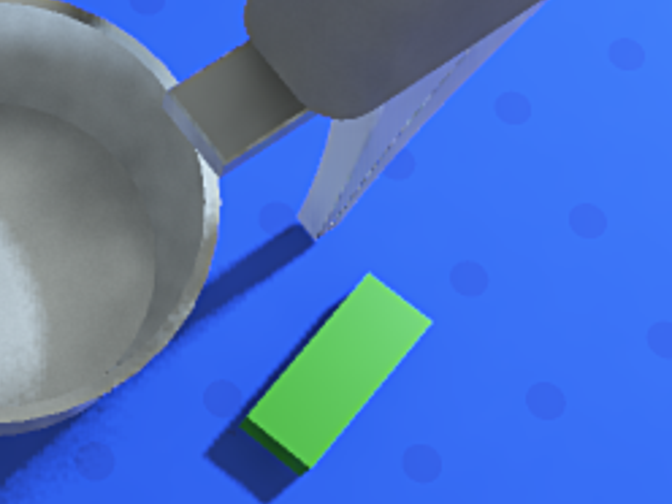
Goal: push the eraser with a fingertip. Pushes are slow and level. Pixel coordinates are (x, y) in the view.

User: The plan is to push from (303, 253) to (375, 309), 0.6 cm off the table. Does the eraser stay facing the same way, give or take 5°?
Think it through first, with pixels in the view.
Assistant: In the view, it goes mostly right.
The center of mass is at (334, 374).
The push's line passes above the center of mass.
Pushing right, above the center of mass, turns it clockwise.
Answer: No
